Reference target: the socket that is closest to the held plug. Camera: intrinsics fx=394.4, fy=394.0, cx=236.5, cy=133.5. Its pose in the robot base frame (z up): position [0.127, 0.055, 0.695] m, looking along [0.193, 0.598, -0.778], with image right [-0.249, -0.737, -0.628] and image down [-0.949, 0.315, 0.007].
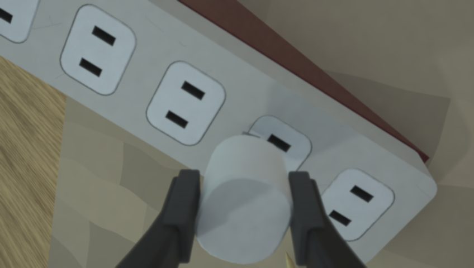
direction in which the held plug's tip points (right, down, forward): [0.02, -0.39, 0.92]
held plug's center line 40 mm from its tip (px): (243, 218)
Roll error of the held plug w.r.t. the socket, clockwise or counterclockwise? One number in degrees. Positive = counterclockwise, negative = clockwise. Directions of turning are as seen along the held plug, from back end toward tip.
10.9
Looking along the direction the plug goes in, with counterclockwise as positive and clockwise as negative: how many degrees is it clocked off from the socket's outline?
10.9°
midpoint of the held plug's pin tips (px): (244, 151)
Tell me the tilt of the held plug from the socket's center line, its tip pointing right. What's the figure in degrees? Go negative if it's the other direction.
-7.5
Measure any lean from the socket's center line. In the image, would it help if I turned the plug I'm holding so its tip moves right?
Yes
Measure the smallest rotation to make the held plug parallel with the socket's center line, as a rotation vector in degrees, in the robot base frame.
[-6, 4, -2]
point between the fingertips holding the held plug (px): (243, 187)
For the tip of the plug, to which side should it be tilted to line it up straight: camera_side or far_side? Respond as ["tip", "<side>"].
["tip", "camera_side"]
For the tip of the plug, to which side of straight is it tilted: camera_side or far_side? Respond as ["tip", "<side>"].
["tip", "far_side"]
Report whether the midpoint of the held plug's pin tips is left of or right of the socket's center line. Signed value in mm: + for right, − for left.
-9.0
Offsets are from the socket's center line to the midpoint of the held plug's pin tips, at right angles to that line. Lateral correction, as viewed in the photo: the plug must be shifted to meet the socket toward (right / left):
Right
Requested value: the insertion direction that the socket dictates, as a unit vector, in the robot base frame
[0.50, 0.31, -0.81]
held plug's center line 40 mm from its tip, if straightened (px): (222, 217)
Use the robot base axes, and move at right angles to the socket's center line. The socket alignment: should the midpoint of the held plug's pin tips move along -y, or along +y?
-y
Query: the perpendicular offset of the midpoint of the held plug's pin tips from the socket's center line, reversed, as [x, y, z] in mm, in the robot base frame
[-4.9, -5.5, -5.1]
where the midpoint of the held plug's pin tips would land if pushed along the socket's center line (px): (245, 148)
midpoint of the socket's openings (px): (269, 156)
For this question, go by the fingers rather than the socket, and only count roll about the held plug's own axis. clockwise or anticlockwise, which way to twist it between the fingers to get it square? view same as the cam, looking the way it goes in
anticlockwise
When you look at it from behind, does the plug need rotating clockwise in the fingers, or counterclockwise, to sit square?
counterclockwise
